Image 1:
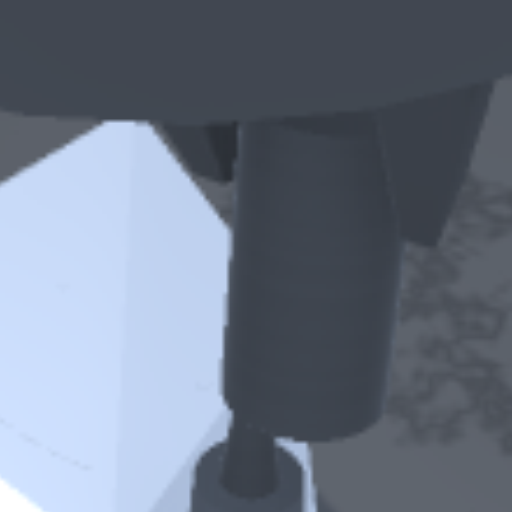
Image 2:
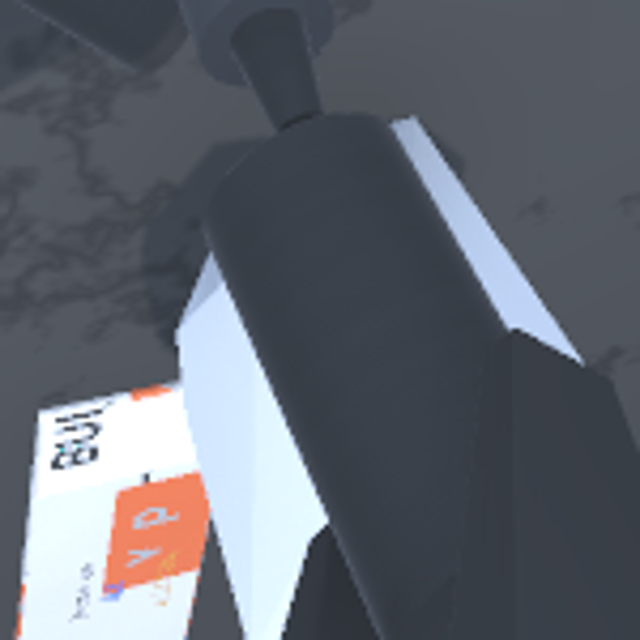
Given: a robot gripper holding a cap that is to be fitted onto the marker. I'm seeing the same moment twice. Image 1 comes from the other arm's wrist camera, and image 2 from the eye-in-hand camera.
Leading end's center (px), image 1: (303, 394)
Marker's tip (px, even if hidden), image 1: (254, 405)
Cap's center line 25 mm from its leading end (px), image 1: (328, 134)
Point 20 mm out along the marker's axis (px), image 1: (265, 219)
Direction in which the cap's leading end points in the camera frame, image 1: [-0.02, 0.87, 0.50]
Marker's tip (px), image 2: (302, 130)
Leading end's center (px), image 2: (301, 184)
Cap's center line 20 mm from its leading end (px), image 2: (436, 452)
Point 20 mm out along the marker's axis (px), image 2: (401, 400)
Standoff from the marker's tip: 1.0 mm
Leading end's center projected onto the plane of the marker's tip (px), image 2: (297, 172)
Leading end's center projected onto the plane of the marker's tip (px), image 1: (302, 402)

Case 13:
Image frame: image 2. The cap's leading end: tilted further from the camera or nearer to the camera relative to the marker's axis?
Nearer

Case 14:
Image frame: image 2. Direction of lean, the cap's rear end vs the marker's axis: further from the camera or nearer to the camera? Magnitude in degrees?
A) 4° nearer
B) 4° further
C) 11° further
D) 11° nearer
B

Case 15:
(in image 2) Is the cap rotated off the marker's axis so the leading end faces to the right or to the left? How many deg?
Left, 6°

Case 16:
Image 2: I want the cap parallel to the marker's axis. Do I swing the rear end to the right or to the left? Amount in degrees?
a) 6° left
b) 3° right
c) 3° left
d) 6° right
a

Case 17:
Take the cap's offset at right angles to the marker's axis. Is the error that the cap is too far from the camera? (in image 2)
Yes
